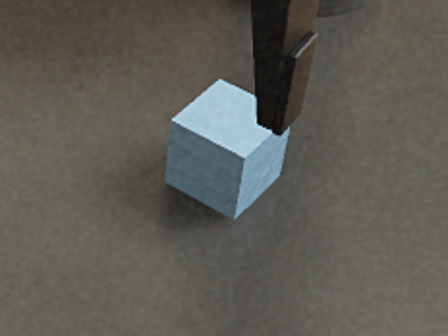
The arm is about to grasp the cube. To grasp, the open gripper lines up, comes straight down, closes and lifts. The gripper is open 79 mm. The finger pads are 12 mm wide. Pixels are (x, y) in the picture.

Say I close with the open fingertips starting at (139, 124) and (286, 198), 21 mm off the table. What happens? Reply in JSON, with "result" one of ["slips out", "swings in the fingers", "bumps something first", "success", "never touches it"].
{"result": "success"}
